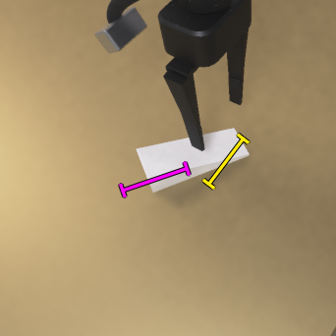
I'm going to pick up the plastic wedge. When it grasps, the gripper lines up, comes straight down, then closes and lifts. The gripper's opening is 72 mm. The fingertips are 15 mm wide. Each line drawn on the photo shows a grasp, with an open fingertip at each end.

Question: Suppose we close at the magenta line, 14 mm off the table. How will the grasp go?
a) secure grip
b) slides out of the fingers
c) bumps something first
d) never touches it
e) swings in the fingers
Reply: c
